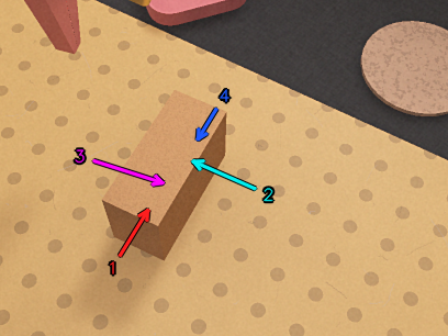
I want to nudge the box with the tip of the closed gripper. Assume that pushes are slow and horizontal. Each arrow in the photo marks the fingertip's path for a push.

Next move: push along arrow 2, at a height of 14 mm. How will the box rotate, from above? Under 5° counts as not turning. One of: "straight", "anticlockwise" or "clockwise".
anticlockwise
